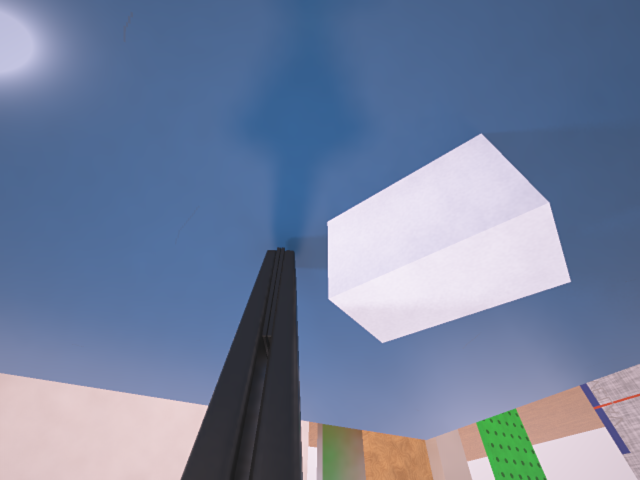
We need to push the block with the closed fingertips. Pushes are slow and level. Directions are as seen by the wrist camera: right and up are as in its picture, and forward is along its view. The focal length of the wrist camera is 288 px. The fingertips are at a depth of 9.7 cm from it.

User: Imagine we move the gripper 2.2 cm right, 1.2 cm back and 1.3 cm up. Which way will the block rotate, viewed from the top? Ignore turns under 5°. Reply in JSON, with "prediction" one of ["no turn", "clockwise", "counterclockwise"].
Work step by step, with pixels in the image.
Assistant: The push goes from (282, 262) to (350, 221).
In the image, it goes mostly right.
The center of mass is at (427, 246). Projected to the push's height, it's at (418, 222).
The push's line passes above the center of mass.
Pushing right, above the center of mass, turns it clockwise.
Answer: {"prediction": "clockwise"}

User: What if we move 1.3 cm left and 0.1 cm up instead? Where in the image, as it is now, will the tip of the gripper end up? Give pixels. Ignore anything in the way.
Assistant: (243, 258)

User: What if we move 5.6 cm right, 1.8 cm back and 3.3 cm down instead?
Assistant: (475, 384)

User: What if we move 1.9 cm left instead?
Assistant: (227, 262)
